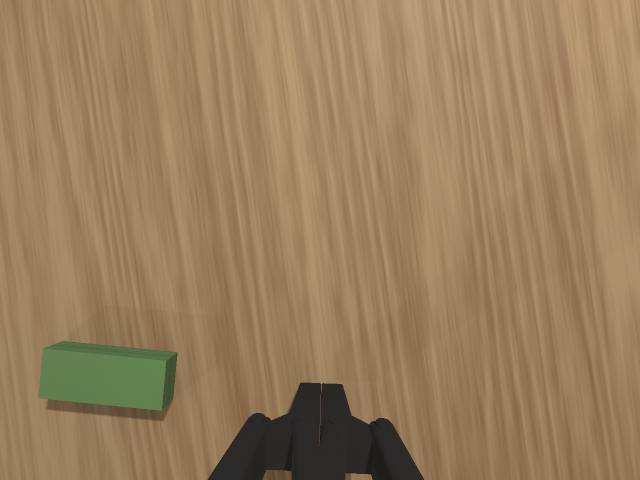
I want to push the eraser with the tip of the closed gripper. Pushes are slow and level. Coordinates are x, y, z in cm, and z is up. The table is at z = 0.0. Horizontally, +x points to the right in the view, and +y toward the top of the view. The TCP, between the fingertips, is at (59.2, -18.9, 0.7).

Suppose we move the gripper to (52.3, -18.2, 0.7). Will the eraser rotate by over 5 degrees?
No.

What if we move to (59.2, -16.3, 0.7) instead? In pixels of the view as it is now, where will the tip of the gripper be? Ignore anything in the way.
(322, 336)

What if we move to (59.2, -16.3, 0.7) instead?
(320, 336)
